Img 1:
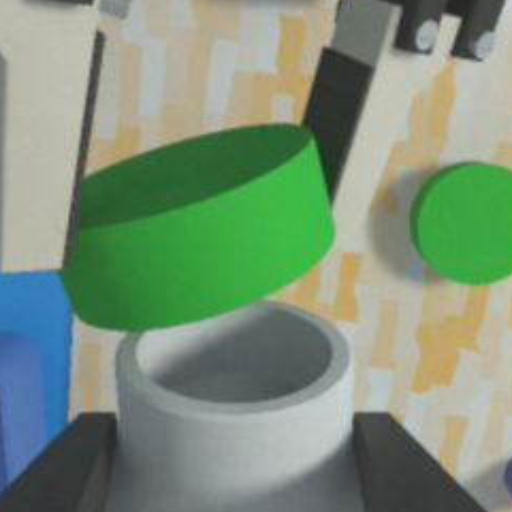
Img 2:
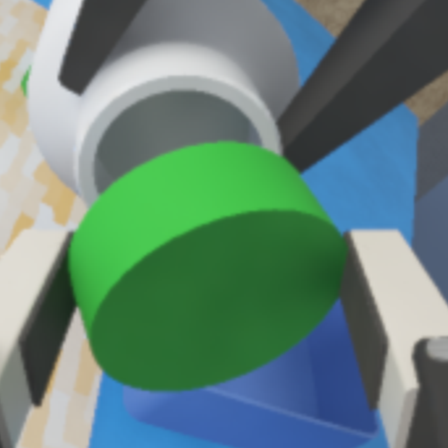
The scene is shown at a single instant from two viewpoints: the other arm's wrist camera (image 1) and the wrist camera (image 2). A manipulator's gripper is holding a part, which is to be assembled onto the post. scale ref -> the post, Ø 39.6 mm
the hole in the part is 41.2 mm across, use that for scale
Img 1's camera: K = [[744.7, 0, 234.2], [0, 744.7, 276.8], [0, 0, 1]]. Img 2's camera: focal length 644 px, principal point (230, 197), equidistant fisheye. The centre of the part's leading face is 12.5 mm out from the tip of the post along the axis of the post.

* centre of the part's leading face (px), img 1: (203, 263)
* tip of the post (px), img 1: (234, 347)
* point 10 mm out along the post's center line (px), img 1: (234, 293)
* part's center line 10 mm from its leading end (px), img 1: (185, 207)
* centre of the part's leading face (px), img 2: (192, 243)
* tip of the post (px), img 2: (179, 169)
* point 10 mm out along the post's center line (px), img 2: (186, 197)
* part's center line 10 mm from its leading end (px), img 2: (212, 284)
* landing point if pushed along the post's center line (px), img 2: (184, 206)
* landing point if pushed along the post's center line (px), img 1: (204, 329)
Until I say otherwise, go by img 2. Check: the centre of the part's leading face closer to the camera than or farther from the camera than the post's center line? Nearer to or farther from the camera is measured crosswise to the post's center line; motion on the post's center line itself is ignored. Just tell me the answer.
farther
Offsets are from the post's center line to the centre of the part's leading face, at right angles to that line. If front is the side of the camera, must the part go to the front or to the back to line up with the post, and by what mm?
To the front, 8.3 mm.
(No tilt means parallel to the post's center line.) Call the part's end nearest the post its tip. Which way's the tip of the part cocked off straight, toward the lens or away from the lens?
Toward
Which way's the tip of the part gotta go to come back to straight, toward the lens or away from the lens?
Away
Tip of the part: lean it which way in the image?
Right
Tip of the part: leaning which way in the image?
Left
